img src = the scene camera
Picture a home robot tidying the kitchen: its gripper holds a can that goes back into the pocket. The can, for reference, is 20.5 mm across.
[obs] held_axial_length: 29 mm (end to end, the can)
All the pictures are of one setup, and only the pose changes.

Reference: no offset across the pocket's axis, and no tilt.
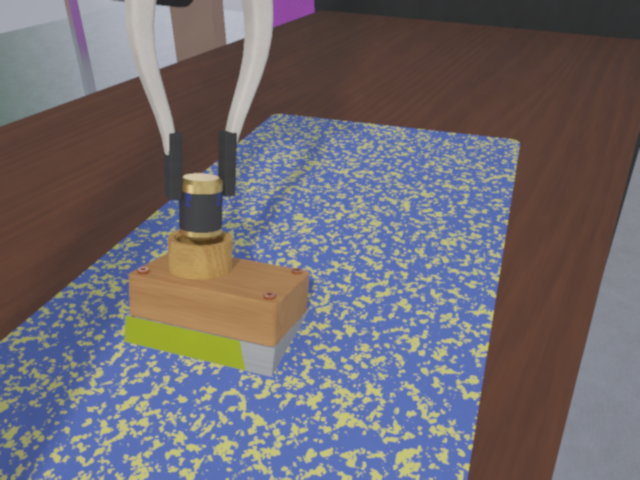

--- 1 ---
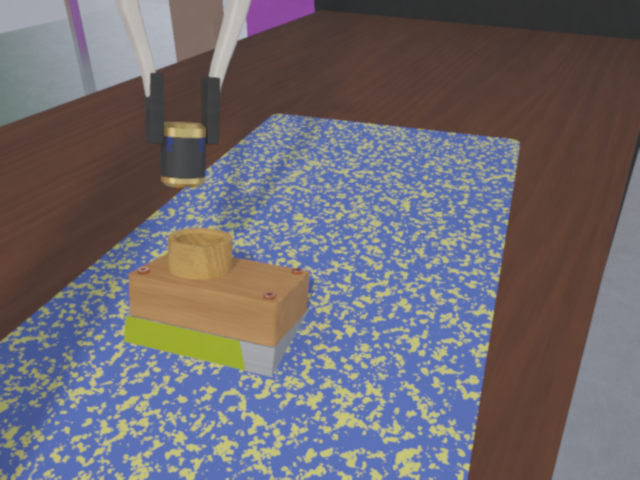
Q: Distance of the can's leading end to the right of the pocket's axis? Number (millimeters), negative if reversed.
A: -8.2

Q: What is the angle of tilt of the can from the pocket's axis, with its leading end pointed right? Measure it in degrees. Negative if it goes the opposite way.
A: -0.2

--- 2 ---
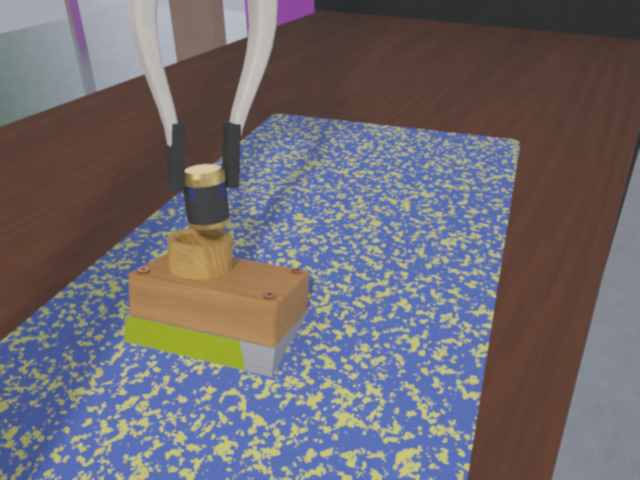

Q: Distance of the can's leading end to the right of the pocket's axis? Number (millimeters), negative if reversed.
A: 4.3

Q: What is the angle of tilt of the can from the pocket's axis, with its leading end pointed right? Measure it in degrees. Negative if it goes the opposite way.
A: 7.6

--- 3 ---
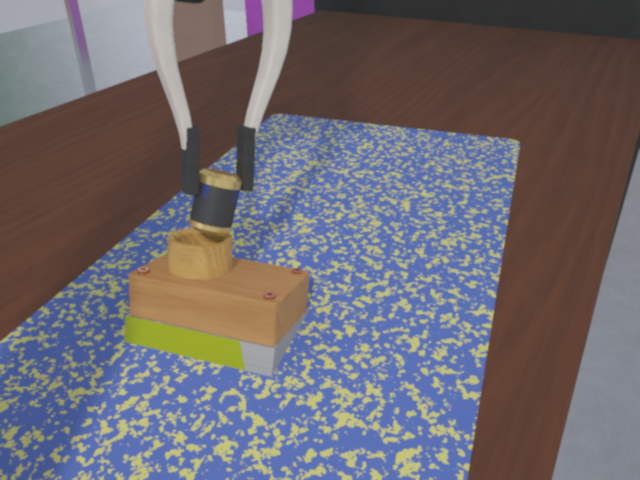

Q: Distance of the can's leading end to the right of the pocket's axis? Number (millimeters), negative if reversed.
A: 4.0

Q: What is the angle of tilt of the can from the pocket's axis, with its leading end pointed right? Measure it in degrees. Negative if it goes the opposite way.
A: -11.0

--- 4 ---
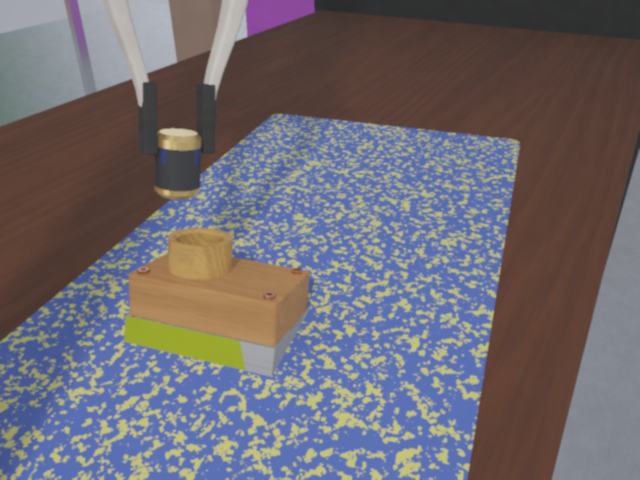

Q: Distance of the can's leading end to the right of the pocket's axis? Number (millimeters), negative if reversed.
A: -10.9

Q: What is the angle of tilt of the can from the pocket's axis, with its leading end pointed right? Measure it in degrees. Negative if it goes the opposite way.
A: -1.2

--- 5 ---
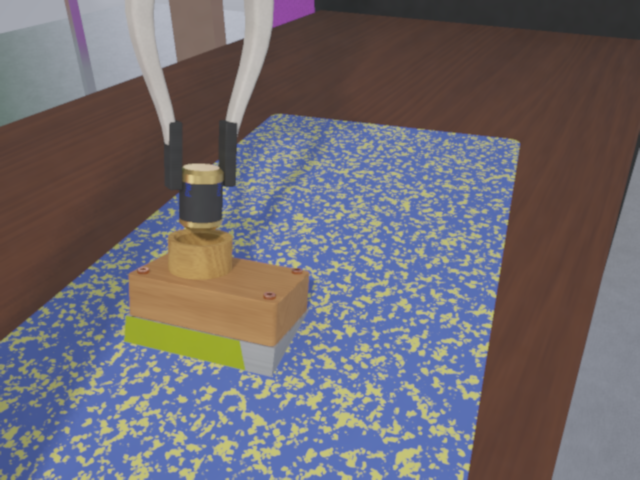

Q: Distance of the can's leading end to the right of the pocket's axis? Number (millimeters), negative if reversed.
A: 0.0

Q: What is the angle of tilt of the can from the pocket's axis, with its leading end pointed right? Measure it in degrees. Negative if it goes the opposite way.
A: -0.1

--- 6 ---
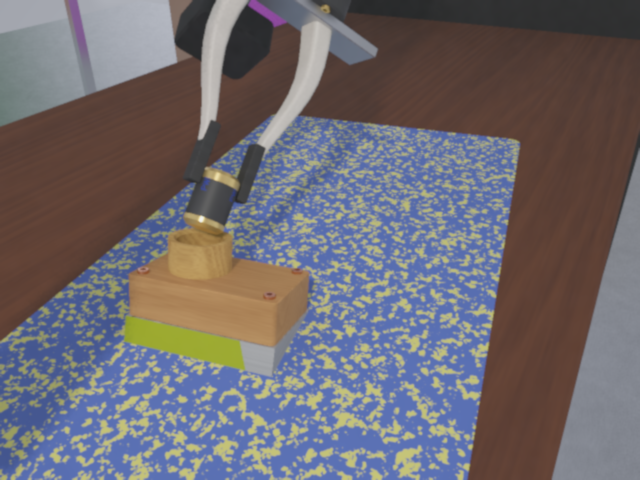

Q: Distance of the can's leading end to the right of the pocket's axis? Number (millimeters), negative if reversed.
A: 0.5

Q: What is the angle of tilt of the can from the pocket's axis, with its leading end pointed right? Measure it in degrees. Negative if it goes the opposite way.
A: -19.1

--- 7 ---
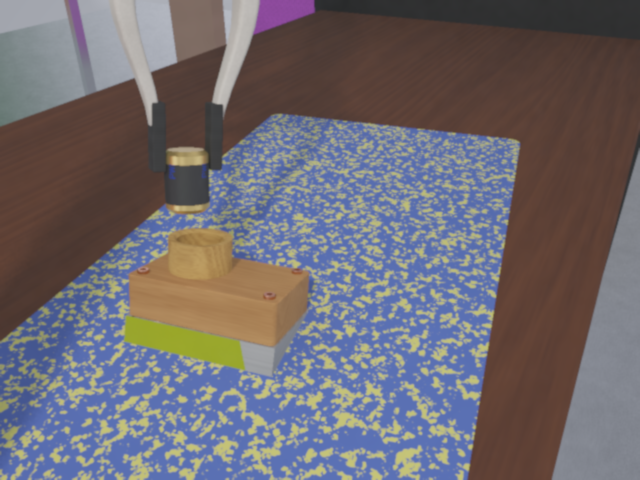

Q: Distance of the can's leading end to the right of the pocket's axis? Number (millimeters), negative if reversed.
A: -6.0

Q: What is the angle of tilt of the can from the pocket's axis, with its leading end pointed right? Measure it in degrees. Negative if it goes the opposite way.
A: 2.4
